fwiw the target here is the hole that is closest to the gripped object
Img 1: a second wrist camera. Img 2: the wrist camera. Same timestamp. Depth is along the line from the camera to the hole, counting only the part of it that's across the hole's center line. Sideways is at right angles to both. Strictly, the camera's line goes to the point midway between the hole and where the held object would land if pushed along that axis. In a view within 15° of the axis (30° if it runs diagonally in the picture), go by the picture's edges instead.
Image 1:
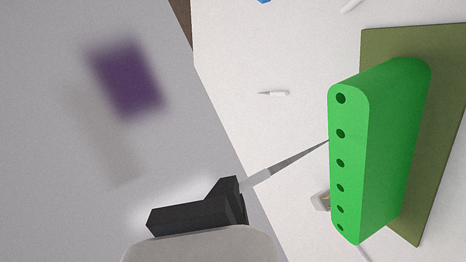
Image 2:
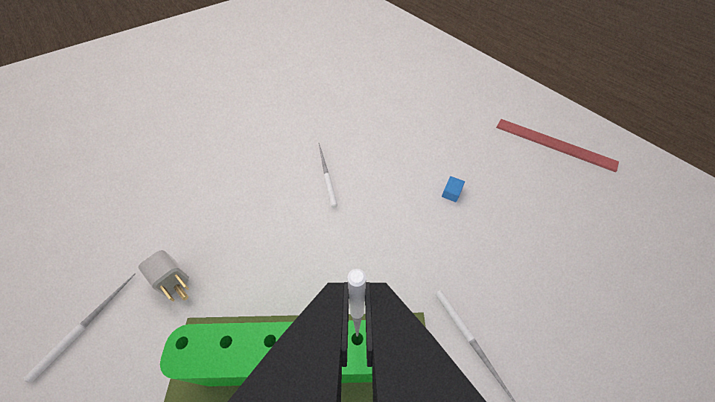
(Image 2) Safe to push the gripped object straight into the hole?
Yes. It's lined up and straight, so guide it straight in.

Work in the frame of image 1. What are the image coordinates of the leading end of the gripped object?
[329, 139]

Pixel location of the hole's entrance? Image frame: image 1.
[340, 133]

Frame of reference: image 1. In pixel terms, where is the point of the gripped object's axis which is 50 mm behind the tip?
[268, 172]

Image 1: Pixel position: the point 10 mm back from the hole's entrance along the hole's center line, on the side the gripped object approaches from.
[329, 139]

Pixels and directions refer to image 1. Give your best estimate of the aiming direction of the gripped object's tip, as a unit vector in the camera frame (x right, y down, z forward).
[0.89, -0.41, 0.23]

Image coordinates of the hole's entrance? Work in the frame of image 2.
[357, 338]

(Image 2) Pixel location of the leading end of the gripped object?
[357, 335]

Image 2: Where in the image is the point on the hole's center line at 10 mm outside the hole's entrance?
[357, 335]

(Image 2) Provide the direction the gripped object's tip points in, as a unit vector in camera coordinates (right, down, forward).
[0.00, 0.57, 0.82]

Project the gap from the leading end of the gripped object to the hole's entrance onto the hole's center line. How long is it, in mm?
10.1 mm

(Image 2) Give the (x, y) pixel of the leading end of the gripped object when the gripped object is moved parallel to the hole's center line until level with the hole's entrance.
[357, 339]

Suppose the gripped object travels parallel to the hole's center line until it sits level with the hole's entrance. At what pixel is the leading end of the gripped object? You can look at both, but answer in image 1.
[340, 133]

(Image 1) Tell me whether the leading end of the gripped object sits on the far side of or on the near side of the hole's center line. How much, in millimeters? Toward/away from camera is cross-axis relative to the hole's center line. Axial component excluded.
near side, 0.1 mm
